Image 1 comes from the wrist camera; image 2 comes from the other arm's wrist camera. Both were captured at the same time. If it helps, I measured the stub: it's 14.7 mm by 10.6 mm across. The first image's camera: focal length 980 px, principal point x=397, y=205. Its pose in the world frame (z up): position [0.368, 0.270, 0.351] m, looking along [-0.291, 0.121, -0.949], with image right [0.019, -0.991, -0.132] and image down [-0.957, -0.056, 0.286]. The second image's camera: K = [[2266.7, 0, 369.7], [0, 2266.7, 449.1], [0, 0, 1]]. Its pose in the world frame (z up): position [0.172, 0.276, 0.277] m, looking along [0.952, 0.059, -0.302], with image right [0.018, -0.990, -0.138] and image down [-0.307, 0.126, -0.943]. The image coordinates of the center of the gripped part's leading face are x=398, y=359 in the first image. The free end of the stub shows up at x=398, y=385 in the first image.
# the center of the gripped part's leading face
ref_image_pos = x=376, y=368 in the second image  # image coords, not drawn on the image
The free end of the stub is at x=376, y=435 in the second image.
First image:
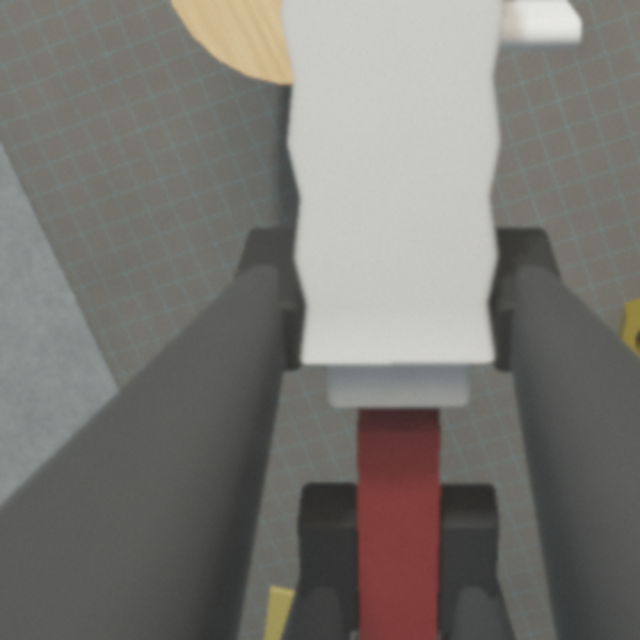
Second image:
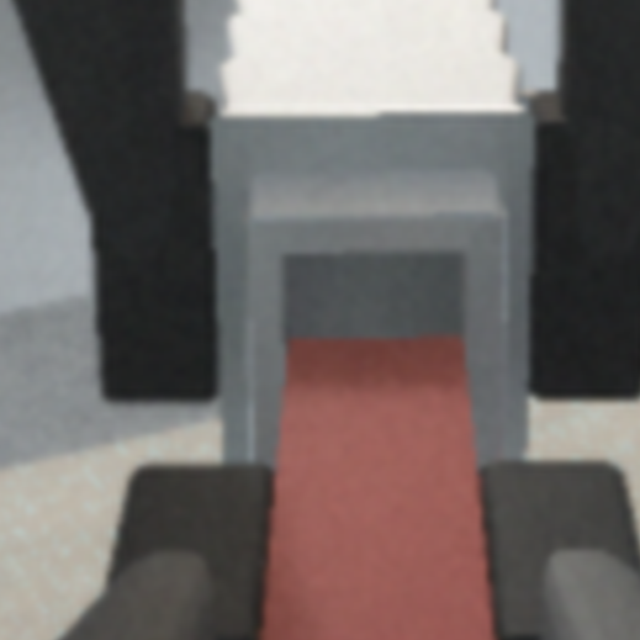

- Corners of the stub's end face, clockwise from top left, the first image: x=373, y=362, x=424, y=362, x=426, y=410, x=371, y=410
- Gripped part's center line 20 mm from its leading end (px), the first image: x=396, y=216
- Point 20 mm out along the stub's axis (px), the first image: x=399, y=249
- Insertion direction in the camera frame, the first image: [0.00, 0.91, 0.41]
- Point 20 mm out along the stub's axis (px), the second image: x=375, y=317
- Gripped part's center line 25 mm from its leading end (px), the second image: x=370, y=237
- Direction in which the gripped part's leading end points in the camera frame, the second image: [0.02, 0.42, -0.91]
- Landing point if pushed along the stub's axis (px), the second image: x=376, y=403
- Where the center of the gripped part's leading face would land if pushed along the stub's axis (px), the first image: x=398, y=395

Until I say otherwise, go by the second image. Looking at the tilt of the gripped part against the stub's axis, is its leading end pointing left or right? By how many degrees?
Right, 1°

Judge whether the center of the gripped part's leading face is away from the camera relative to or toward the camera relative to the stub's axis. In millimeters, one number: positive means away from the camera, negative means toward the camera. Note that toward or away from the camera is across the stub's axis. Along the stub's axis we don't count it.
-2.2

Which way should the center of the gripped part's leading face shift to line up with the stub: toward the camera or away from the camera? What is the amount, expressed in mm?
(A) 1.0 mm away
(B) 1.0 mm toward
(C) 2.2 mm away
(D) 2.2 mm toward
C
